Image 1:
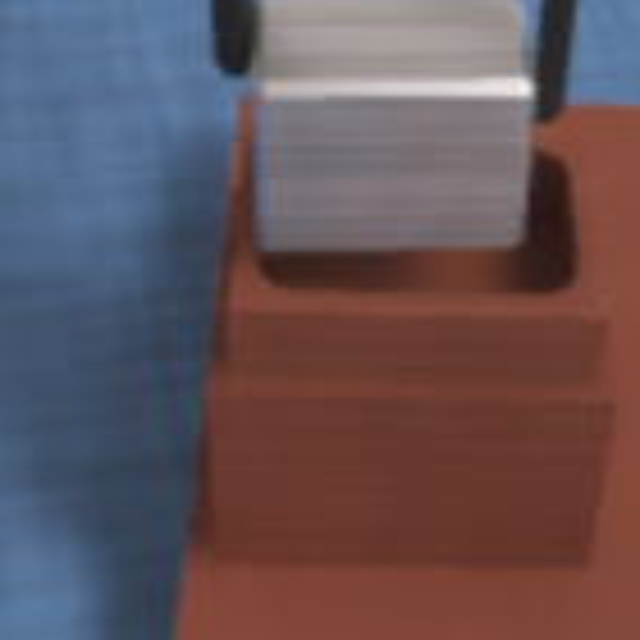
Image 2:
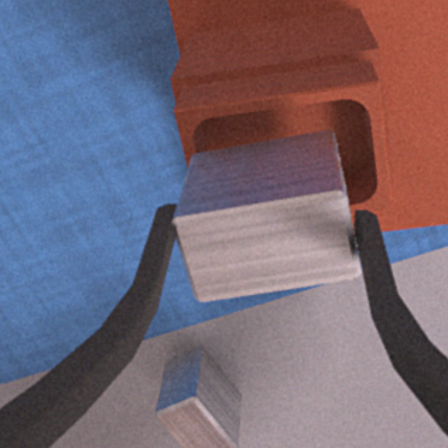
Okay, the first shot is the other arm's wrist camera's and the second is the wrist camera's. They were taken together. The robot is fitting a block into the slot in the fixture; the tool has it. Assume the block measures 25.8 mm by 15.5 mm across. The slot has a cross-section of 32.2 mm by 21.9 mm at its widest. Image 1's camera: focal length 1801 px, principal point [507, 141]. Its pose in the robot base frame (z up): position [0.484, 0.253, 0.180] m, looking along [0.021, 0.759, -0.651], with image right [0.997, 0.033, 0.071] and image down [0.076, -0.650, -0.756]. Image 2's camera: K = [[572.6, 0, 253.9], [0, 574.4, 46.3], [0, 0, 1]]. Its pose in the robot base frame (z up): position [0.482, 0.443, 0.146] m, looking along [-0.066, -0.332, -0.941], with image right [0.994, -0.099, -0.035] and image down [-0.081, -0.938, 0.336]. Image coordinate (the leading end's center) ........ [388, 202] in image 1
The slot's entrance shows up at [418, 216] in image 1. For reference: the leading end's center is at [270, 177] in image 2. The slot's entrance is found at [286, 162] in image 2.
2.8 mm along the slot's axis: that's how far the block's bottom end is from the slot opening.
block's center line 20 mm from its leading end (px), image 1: [392, 41]
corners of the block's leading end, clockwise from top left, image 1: [268, 159], [500, 156], [512, 246], [267, 250]
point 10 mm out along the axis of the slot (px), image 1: [422, 142]
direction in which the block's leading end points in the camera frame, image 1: [-0.06, 0.77, 0.64]
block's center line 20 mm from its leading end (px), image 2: [267, 250]
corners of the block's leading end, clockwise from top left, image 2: [196, 155], [328, 131], [342, 198], [214, 219]
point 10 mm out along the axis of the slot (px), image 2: [287, 193]
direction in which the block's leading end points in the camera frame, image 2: [0.05, -0.32, 0.95]
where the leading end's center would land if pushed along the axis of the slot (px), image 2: [270, 169]
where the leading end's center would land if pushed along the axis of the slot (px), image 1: [387, 222]
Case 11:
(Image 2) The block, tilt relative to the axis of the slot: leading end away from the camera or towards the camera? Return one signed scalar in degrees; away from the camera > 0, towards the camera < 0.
1
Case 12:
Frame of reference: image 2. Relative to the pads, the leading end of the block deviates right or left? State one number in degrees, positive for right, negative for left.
1
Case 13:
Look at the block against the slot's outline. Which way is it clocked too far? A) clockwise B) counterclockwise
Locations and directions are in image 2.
B
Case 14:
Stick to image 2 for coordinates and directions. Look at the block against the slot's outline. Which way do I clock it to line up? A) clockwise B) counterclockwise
A
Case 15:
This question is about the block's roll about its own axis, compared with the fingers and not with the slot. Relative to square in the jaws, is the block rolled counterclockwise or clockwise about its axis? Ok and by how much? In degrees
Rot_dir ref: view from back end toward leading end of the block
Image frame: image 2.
counterclockwise, 14°
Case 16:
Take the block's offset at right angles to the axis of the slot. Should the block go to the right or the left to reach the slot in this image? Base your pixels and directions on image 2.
The right
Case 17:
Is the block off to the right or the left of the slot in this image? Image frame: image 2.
The left
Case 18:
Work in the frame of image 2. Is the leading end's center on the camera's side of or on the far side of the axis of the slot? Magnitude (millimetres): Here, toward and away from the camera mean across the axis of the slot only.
far side, 1.5 mm
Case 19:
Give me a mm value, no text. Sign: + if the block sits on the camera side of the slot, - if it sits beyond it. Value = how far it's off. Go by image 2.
-1.5
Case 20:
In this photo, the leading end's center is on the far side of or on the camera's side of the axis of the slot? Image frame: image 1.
camera's side
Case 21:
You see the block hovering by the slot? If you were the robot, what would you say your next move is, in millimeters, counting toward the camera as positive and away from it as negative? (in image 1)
-1.1 mm
